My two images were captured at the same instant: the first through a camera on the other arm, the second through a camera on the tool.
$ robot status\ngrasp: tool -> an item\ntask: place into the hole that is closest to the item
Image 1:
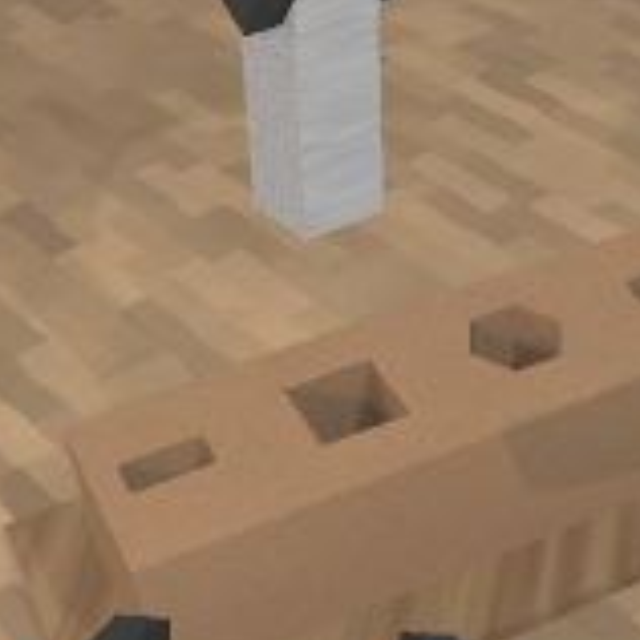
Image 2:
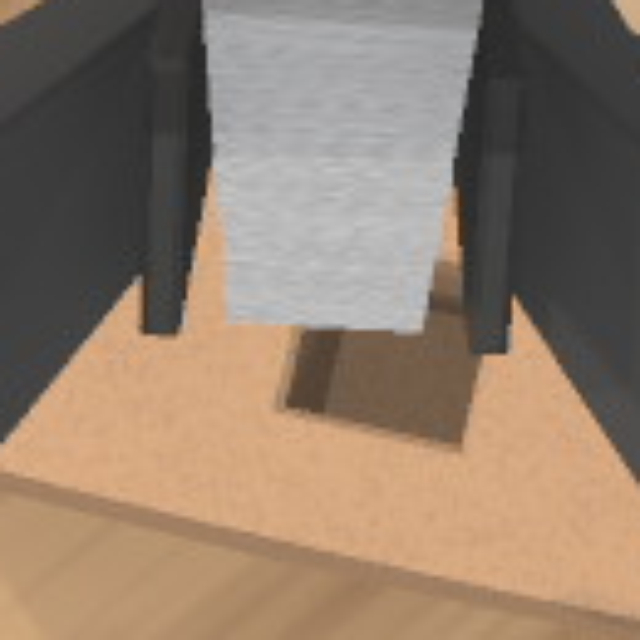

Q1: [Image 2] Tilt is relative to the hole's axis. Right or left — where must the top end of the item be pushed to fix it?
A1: It must be pushed to the left.
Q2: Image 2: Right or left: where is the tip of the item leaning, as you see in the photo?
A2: left
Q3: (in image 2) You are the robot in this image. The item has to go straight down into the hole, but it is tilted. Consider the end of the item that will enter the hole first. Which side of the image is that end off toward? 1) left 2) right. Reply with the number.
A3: 1
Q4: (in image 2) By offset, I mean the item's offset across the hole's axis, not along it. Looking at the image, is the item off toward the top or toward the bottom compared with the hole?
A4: It's off toward the top of the image.
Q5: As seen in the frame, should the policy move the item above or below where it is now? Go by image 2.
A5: Below
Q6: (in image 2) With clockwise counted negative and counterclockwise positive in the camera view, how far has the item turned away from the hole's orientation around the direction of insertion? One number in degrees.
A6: +11°
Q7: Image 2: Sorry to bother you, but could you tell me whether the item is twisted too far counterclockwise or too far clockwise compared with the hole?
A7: Counterclockwise
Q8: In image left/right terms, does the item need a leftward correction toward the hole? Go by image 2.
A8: No
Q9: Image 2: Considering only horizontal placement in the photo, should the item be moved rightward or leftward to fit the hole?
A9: It should be moved rightward.
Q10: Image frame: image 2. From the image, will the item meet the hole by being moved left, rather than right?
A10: No
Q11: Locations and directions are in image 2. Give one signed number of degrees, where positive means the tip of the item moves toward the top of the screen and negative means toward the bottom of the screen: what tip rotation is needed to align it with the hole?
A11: 6
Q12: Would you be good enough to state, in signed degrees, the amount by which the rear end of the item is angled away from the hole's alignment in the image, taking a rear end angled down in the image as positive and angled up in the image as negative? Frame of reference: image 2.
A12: -6°
